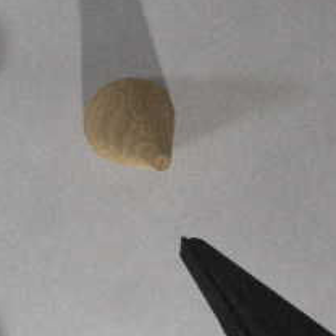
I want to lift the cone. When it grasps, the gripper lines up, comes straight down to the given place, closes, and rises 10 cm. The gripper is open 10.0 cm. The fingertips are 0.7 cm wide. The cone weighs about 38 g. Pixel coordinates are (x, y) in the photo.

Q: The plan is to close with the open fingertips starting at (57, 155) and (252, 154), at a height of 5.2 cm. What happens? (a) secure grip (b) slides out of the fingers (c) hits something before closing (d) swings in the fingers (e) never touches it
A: a
